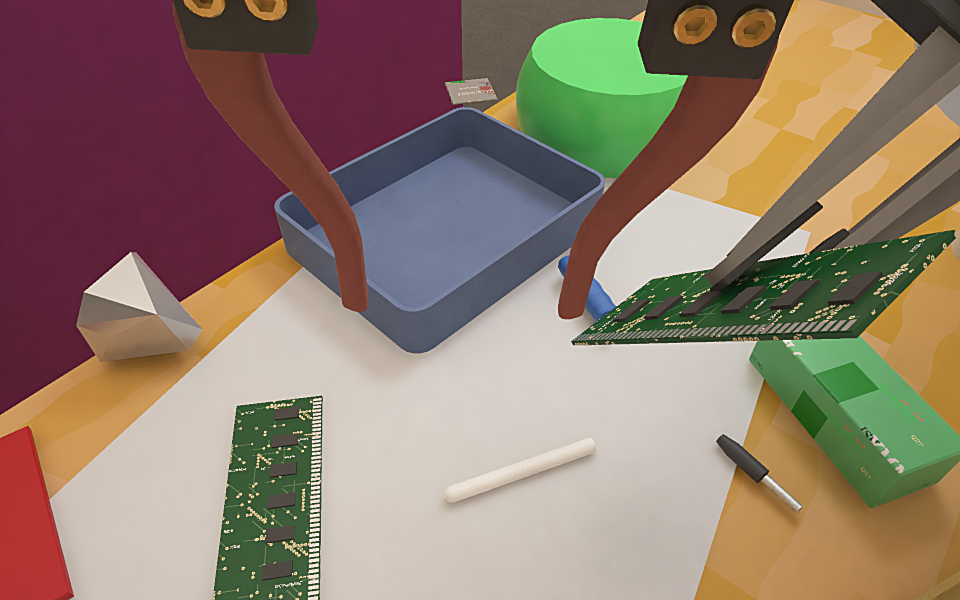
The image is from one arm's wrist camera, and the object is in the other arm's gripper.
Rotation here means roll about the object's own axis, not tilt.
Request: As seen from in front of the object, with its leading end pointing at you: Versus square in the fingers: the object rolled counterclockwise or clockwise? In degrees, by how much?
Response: 22.4° clockwise
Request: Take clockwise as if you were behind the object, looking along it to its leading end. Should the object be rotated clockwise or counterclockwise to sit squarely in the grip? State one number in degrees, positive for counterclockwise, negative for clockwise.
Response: -22.4
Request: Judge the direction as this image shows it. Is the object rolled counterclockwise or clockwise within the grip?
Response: clockwise
